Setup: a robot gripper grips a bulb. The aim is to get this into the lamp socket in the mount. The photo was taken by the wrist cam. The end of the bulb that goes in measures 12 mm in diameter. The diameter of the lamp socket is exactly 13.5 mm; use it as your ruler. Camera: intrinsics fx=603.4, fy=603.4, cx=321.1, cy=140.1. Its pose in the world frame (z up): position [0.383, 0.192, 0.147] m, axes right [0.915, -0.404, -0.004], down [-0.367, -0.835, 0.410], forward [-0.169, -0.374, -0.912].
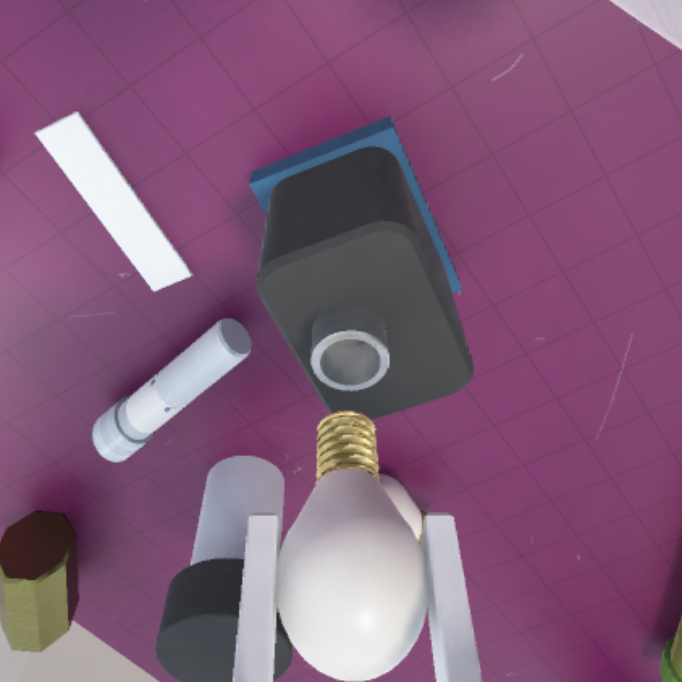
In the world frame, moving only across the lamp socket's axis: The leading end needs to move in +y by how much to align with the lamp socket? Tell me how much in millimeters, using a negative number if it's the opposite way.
2.3

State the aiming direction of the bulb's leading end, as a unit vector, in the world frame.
[0.05, 0.12, -0.99]

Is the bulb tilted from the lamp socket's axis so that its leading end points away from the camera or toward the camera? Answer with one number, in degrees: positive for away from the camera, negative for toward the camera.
-8

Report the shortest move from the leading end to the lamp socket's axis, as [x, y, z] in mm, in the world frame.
[2.5, 2.3, 0.0]

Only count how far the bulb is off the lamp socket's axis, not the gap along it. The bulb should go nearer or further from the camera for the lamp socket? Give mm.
Nearer, 3.0 mm.

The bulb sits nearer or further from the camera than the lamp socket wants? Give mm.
Further, 3.0 mm.
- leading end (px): (346, 427)
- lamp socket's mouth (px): (350, 362)
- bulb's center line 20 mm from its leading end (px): (350, 534)
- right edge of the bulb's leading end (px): (374, 426)
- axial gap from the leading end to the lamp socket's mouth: 14.3 mm
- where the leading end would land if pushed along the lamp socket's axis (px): (343, 373)
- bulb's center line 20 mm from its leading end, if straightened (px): (349, 525)
